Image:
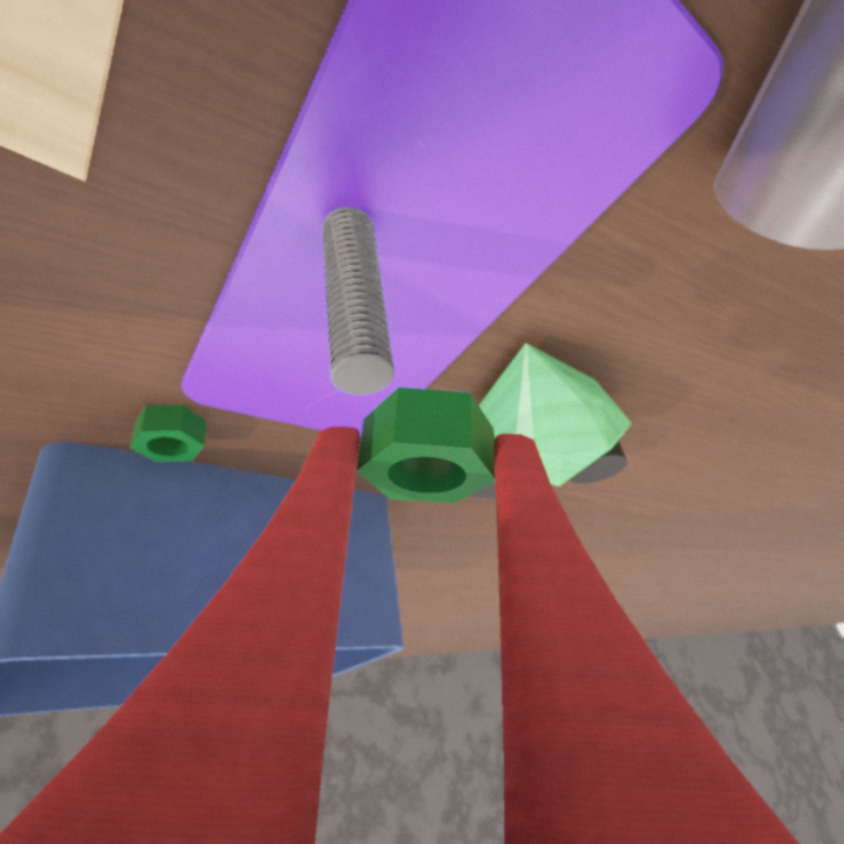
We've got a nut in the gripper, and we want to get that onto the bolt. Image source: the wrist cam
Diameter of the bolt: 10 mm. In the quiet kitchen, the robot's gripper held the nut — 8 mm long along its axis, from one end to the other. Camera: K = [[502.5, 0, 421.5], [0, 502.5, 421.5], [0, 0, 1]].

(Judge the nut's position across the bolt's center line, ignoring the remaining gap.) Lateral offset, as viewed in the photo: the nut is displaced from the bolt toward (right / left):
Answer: Right
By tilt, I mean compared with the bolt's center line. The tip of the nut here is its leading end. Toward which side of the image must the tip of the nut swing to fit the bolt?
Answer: Left
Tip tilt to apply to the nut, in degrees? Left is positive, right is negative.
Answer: +10.5°
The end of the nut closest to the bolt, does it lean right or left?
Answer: It leans right.
